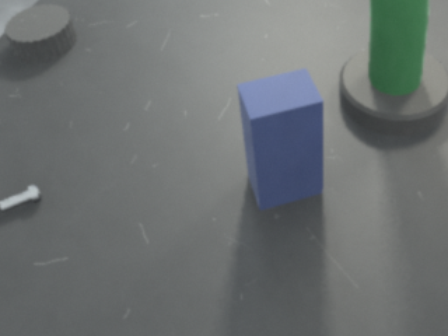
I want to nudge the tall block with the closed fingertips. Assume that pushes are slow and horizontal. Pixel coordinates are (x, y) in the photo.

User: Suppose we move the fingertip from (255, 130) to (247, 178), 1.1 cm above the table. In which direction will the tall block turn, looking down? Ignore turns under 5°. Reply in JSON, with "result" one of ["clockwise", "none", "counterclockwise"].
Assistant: {"result": "counterclockwise"}
